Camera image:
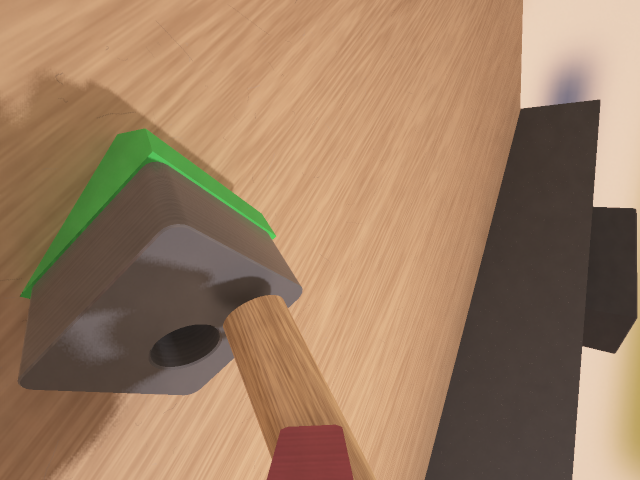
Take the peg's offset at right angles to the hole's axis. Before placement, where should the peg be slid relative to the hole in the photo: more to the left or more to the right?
It should be slid more to the left.
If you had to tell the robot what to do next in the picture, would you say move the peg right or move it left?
I'd say move it left.
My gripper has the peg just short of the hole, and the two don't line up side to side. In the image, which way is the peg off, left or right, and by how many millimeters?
Right, 28 mm
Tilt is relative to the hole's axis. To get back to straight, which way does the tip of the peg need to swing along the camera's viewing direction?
Away from the camera
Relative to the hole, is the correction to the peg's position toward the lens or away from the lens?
Away from the lens
